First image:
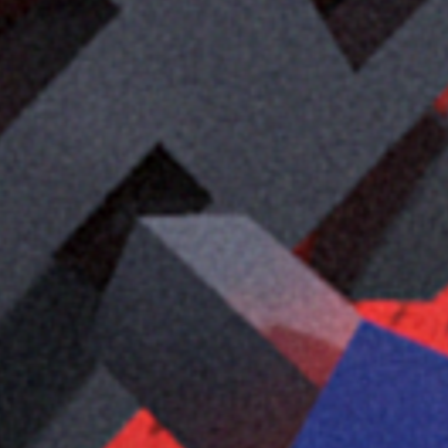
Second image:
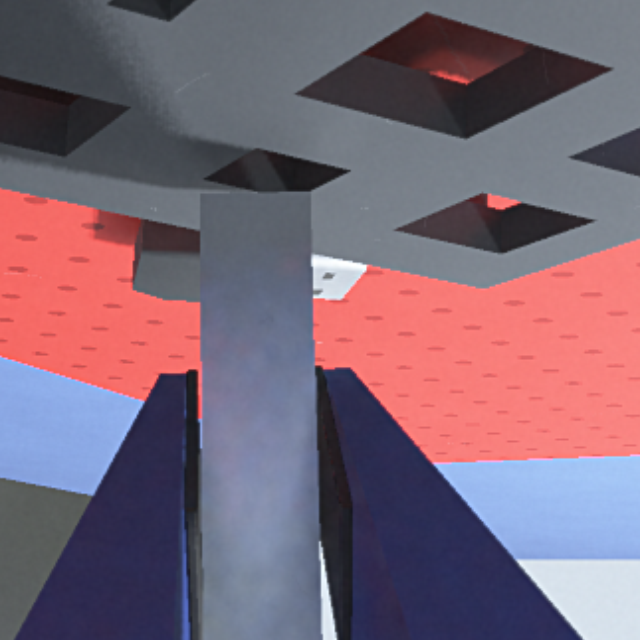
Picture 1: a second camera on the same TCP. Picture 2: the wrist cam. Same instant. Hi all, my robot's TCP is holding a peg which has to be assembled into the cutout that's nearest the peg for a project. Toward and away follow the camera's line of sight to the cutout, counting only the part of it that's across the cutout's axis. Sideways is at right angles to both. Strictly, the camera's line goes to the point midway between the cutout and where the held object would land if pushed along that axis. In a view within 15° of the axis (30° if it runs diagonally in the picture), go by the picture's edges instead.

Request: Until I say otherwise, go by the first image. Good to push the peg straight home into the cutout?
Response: No. Swing the peg's rear end 5 degrees away from the viewer, pivoting on its leading end. Twist it 30 degrees clockwise, as seen from its rear end. Shift the peg 1 mm toward the top of the picture and 2 mm toward the viewer. Then slide it straight in.
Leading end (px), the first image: (166, 279)
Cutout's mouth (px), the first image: (136, 226)
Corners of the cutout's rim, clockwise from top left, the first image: (158, 140), (215, 198), (115, 304), (49, 256)
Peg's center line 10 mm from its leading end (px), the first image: (237, 347)
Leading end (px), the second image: (254, 213)
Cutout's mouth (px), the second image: (275, 175)
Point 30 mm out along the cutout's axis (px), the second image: (265, 412)
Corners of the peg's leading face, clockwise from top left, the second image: (199, 193), (310, 191), (305, 231), (202, 233)
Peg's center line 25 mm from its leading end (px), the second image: (257, 408)
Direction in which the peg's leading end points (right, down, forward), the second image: [0.01, -0.97, 0.26]
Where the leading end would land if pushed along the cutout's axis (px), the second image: (255, 177)
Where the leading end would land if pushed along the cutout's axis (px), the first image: (134, 247)
